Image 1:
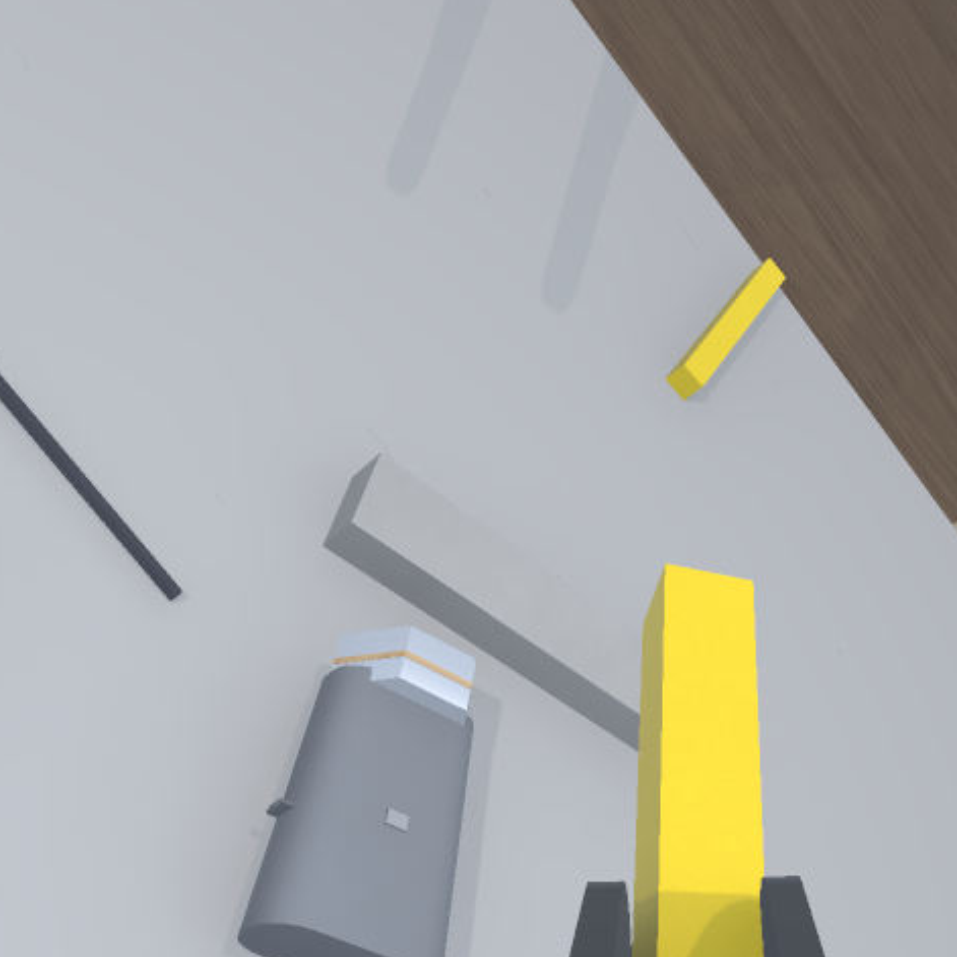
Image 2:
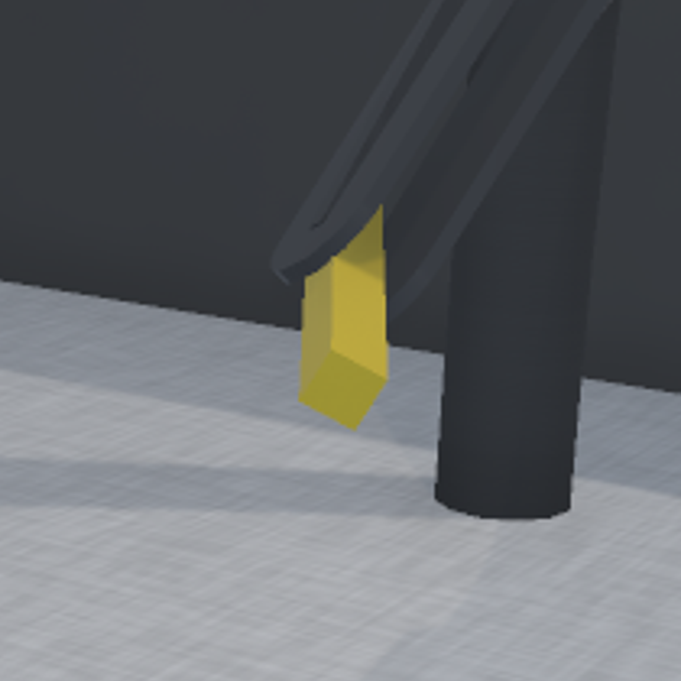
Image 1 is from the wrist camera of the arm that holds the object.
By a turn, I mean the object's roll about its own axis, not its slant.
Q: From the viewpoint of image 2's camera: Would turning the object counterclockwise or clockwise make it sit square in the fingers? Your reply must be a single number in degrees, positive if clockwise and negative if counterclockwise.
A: 16.6
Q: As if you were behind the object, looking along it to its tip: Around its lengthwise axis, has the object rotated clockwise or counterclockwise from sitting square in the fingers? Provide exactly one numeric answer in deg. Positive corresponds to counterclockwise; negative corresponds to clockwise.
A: -16.6
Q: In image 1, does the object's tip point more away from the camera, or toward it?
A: Away
